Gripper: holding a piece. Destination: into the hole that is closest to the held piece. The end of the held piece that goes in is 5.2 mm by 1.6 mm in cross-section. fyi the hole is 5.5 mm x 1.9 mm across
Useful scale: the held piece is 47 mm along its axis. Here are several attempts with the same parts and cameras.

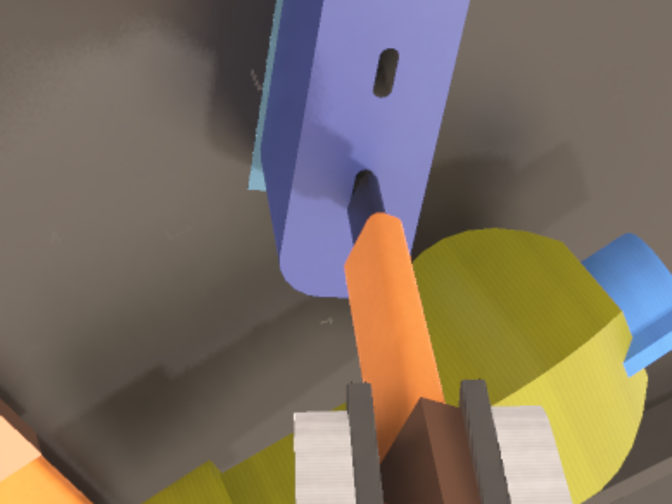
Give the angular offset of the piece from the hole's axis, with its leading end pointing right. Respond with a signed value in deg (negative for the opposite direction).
3
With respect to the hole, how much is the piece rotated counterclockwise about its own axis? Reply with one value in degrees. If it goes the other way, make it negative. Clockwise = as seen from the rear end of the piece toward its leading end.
-15
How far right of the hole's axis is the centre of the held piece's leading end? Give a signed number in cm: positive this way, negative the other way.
0.0
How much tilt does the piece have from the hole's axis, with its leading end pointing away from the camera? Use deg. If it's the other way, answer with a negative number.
4
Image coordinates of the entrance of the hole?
[361, 191]

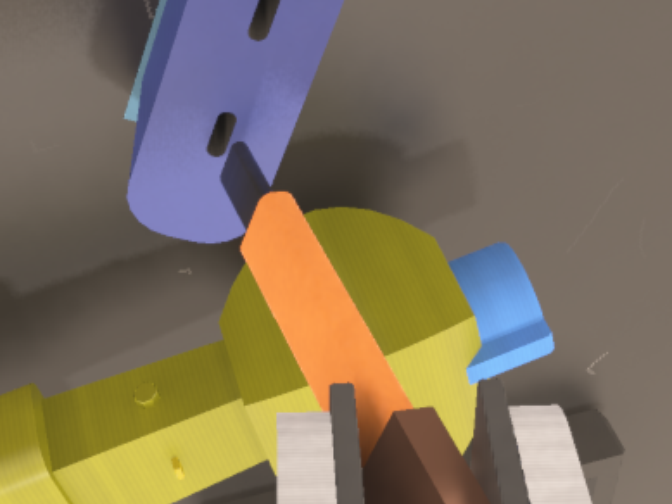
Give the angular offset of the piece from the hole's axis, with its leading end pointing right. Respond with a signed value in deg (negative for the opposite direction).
-22
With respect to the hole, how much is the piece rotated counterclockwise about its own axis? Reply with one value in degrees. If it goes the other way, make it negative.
-1
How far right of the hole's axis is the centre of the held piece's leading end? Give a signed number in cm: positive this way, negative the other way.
0.1
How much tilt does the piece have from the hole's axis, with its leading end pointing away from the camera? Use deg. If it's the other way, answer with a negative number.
-6
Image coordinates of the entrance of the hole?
[221, 134]

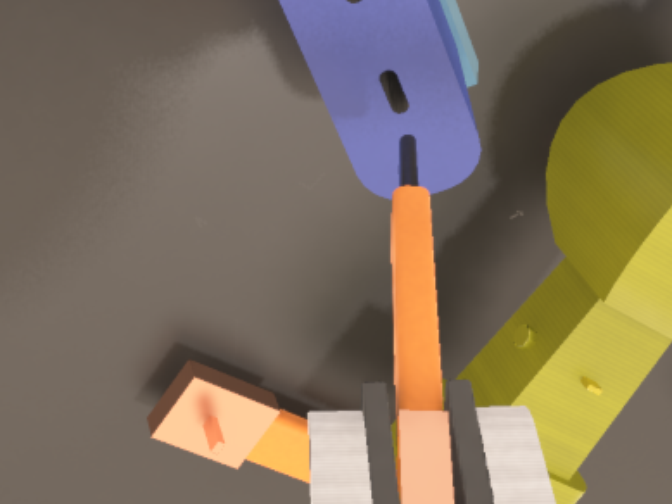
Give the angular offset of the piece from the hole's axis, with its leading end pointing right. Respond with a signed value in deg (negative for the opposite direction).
4
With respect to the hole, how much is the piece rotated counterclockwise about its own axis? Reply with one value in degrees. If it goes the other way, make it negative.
-20
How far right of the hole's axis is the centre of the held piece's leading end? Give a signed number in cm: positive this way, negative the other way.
0.0
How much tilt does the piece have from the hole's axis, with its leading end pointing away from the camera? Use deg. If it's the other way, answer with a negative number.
-6
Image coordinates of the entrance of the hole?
[394, 92]
